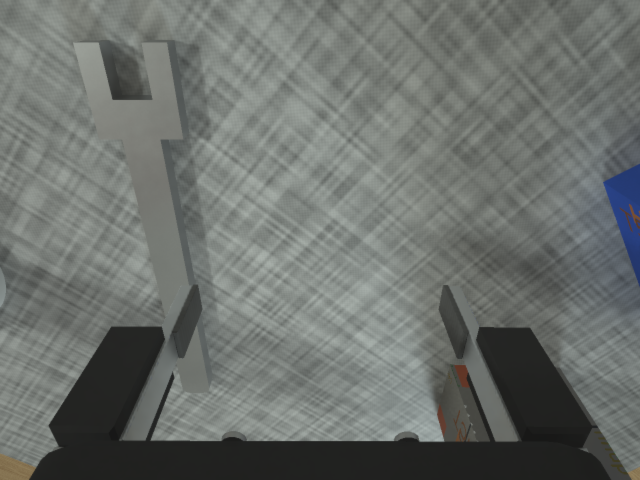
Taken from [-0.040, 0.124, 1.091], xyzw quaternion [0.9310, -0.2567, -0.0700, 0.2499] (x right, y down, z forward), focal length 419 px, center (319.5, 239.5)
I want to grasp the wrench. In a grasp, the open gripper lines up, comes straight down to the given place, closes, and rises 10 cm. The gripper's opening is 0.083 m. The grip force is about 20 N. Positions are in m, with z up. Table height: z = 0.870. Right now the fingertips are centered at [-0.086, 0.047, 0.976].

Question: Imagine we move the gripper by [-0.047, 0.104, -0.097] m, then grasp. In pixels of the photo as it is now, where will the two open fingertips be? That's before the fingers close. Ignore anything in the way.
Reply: [32, 56] and [209, 57]

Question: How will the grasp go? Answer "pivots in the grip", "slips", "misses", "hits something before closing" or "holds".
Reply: pivots in the grip
